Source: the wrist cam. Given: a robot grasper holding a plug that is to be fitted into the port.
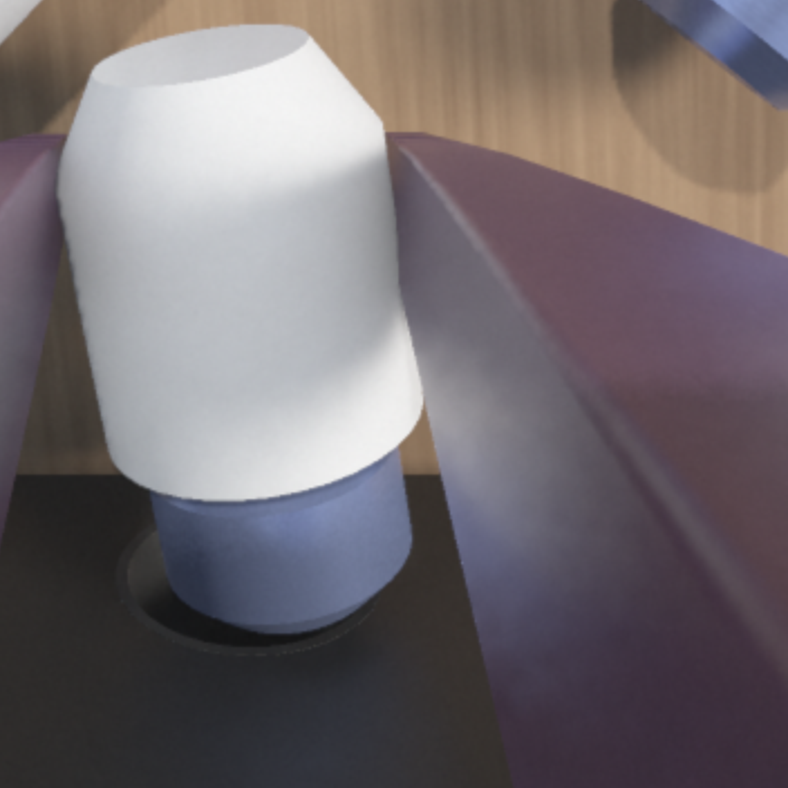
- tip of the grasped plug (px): [293, 578]
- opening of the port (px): [248, 571]
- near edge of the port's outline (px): [246, 647]
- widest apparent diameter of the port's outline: 243 px
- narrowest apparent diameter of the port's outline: 140 px
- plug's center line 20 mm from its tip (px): [250, 338]
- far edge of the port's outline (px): [250, 507]
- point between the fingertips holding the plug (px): [226, 163]
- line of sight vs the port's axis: 57°
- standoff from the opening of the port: 2 mm
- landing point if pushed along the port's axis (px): [293, 604]

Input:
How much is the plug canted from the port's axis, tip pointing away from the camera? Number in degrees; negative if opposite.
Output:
1

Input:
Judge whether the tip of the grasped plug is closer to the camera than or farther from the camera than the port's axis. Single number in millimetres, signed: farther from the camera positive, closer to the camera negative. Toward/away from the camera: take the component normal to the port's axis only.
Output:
-4

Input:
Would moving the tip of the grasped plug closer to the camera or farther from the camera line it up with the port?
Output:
farther
